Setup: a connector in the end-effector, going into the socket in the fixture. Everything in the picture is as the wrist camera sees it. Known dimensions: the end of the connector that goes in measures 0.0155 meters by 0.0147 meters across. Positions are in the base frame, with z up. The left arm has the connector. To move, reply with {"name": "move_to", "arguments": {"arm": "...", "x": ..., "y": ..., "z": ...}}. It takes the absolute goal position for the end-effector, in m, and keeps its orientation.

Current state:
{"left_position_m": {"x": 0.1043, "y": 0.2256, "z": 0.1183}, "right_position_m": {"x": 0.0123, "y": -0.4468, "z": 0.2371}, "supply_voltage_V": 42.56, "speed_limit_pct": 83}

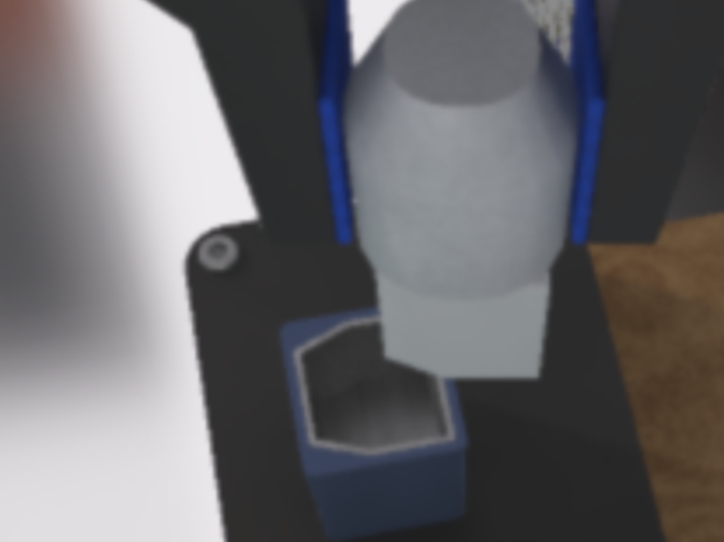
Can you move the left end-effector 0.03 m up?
{"name": "move_to", "arguments": {"arm": "left", "x": 0.1043, "y": 0.2256, "z": 0.1483}}
